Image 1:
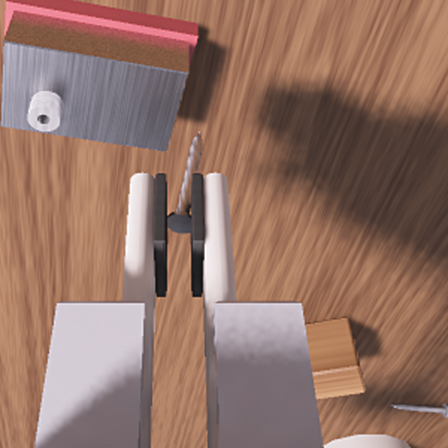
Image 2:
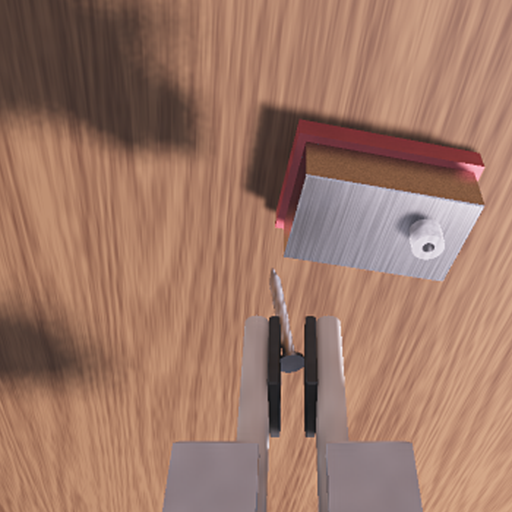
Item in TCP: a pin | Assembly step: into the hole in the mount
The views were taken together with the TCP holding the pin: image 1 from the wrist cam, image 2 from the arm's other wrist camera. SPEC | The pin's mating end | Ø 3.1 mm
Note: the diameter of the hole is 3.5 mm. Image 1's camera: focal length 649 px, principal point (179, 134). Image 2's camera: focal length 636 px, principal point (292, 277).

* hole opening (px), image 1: (43, 119)
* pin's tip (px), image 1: (199, 132)
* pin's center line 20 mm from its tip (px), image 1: (188, 187)
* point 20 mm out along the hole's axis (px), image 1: (31, 171)
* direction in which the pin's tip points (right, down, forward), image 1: [0.16, -0.66, 0.73]
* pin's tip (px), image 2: (272, 268)
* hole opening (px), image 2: (428, 247)
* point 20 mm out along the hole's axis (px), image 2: (440, 302)
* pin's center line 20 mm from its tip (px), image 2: (283, 325)
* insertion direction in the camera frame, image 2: [0.00, -0.72, 0.70]
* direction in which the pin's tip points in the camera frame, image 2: [-0.16, -0.71, 0.69]
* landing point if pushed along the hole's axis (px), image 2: (272, 251)
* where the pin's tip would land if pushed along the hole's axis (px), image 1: (199, 115)
